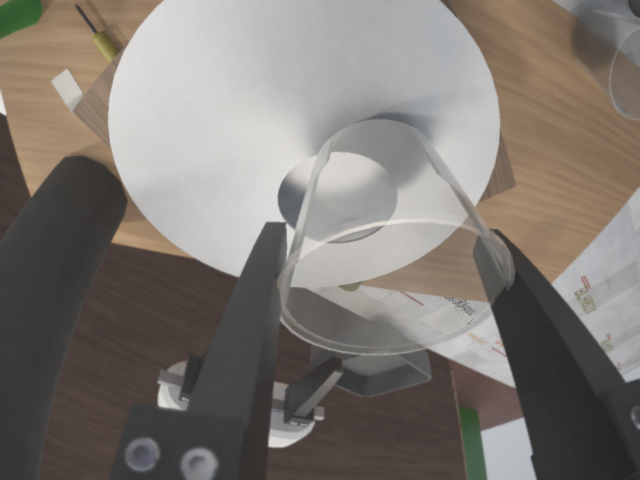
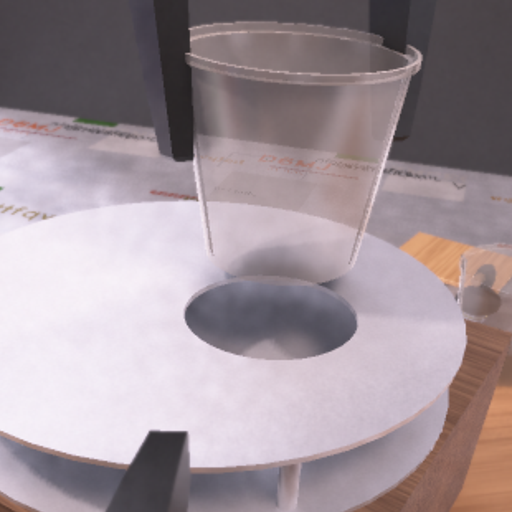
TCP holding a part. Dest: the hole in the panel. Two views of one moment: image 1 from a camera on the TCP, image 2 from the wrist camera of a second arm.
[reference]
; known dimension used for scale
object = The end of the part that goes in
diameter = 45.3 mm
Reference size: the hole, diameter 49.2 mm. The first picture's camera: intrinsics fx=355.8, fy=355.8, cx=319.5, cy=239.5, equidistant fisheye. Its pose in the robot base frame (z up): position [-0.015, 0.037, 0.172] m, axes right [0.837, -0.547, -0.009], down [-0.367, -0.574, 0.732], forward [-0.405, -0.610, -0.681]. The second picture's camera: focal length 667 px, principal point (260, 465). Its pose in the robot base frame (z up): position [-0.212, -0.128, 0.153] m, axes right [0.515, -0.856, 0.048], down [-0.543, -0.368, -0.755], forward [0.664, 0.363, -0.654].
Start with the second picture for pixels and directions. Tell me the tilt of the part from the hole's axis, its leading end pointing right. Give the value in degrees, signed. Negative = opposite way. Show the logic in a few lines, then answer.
Leading end at (281, 250)
50 mm back along its center line: (295, 60)
If it were straight, that would be at (294, 59)
The difference has a component of 0.8 px right
At about 3.96 px/mm, that's 0.8 / 3.96 = 0.2 mm
Its back end leans asin(0.2 / 50) = 0° that way
Answer: 0

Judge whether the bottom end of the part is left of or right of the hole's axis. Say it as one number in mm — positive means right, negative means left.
1.7

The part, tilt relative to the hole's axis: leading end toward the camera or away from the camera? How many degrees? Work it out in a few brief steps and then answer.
Leading end at (281, 250)
50 mm back along its center line: (295, 60)
If it were straight, that would be at (294, 59)
The difference has a component of 0.7 px toward the camera
At about 0.76 px/mm, that's 0.7 / 0.76 = 0.9 mm
Its back end leans asin(0.9 / 50) = 1° that way, so its leading end points away from the camera
Answer: Away, 1 deg

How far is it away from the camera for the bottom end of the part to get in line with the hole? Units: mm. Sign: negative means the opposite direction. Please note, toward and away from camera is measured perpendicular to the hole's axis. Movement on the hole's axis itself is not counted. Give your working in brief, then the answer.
The second picture: leading end at (281, 250), hole at (271, 313)
The first picture: leading end at (376, 175), hole at (337, 202)
Let g be the gap along the axis, d the offset away from the second picture's camera, and s the offset to the right in the second picture
s ≈ 1.7 mm
In the second picture it looks 18.7 mm out along the axis: 0.88 g + 0.47 d = 18.7
In the first picture it looks -9.3 mm out along the axis: 0.66 g - 0.64 d + 0.4 s = -9.3
Solving: g = 8.3 mm, d = 24.2 mm
Answer: -24.2

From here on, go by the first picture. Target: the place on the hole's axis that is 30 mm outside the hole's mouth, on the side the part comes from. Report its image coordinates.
(339, 259)

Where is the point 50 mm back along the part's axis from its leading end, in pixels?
(395, 295)

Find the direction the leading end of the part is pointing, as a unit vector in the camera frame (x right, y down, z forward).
[0.01, -0.74, 0.67]

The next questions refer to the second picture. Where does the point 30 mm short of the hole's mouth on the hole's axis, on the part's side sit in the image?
(278, 206)

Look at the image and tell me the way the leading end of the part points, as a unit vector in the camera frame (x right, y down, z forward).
[-0.05, 0.74, 0.67]

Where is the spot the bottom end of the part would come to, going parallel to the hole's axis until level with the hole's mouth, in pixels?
(279, 276)

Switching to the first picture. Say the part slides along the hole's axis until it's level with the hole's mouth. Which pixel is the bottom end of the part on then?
(374, 162)

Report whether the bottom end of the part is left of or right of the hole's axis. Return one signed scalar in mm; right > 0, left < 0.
15.9

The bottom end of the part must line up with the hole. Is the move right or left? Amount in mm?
Left, 15.9 mm
